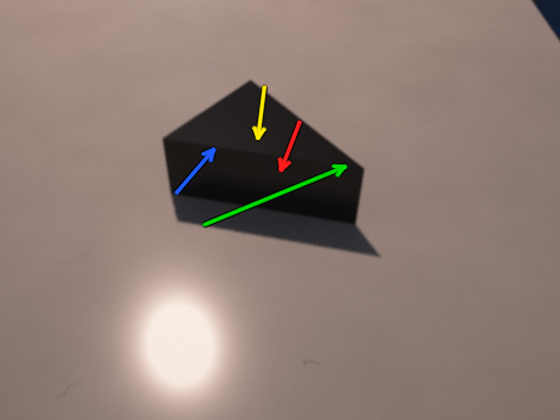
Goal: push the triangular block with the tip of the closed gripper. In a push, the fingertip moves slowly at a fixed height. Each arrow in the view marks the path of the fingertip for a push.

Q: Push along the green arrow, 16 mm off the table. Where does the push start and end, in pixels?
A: From (204, 224) to (344, 166)

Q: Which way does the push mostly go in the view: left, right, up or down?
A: right

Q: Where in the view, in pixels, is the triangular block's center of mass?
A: (256, 154)

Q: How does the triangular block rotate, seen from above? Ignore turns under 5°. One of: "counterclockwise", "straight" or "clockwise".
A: counterclockwise
